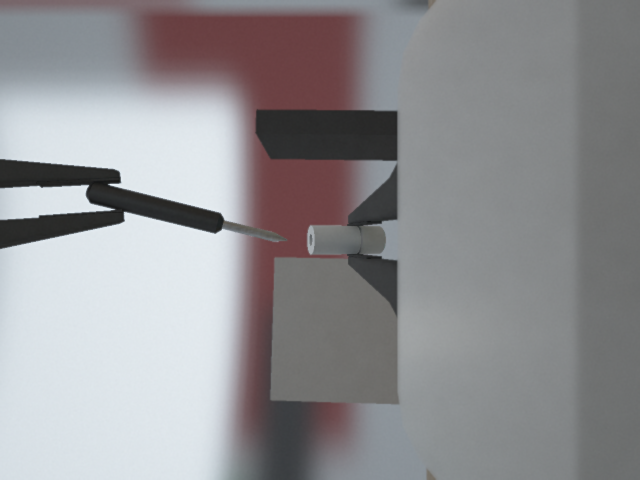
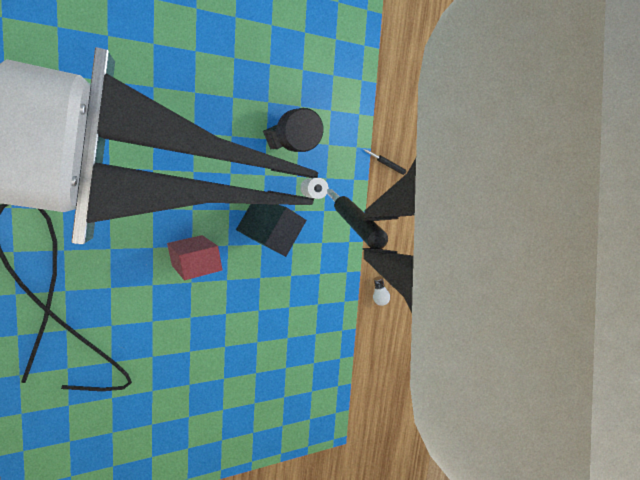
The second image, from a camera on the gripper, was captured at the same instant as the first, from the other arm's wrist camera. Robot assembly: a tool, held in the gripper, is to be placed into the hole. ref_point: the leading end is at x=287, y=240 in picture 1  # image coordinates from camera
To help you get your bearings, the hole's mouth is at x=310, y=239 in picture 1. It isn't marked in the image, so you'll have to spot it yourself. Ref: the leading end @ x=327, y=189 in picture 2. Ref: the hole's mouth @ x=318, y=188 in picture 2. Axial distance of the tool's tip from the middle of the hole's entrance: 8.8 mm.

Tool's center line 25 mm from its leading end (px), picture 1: x=225, y=225
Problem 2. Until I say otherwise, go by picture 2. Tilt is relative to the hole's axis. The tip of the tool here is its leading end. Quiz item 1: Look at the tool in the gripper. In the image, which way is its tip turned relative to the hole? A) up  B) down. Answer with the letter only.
A
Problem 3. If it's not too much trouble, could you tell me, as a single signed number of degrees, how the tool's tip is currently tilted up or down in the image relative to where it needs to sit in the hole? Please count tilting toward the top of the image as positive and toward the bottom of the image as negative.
+15°
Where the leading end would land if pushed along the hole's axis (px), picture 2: x=324, y=189
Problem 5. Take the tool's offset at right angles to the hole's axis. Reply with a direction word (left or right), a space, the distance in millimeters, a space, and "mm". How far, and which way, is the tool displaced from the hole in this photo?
right 3.4 mm
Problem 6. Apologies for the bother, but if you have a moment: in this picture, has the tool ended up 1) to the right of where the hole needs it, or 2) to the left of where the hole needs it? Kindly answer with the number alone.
1
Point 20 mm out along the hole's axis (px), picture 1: x=260, y=239
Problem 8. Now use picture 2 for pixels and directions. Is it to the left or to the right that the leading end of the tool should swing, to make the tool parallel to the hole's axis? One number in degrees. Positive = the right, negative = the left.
+4
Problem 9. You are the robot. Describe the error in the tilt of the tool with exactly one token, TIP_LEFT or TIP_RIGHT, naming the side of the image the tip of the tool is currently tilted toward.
TIP_LEFT
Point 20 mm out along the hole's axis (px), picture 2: x=325, y=188
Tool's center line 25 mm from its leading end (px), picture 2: x=340, y=202
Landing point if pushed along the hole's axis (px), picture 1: x=308, y=240
